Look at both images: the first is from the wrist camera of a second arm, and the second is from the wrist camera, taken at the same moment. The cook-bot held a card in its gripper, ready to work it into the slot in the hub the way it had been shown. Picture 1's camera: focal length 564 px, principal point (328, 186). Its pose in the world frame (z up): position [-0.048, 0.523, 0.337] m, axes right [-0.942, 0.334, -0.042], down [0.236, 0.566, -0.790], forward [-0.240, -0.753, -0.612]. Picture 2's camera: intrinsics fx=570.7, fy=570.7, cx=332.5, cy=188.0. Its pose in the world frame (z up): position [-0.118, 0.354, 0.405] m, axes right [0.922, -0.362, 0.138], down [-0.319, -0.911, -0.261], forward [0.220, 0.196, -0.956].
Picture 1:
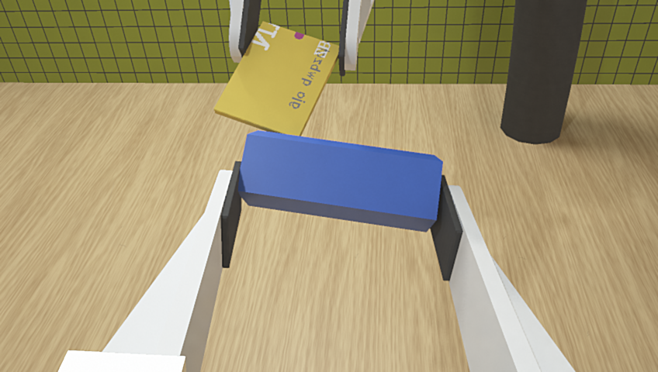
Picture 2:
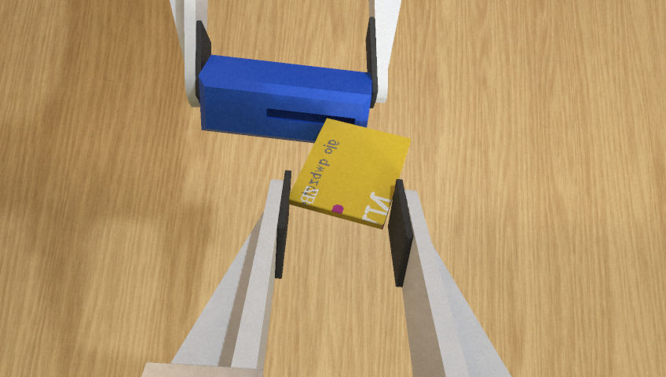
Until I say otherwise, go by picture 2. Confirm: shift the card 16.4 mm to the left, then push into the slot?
No. Tilt the card's back end 12 degrees to the right and 11 degrees nearer to the camera, pivoting on its leading end. Then make that move, and push it straight in.

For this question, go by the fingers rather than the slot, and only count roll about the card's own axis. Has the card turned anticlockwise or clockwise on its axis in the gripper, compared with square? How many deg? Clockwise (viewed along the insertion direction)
anticlockwise, 2 degrees

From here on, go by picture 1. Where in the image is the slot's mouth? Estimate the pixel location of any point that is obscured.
(315, 145)

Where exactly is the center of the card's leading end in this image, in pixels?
(255, 125)

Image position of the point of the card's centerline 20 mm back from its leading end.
(285, 67)

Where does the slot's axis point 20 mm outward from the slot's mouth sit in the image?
(327, 75)

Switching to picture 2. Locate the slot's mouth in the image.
(310, 118)

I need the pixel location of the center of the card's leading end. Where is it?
(368, 130)

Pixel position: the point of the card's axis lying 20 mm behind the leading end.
(348, 180)

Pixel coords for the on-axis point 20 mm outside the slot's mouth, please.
(302, 156)

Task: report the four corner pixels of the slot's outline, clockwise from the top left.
(266, 108), (355, 118), (354, 128), (266, 118)

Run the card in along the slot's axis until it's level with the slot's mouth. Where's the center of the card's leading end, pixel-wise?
(368, 125)

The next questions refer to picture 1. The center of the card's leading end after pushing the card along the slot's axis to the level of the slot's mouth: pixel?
(253, 137)

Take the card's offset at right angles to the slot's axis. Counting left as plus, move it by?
-16.1 mm

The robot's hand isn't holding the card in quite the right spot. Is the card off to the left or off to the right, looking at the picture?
It's off to the left.
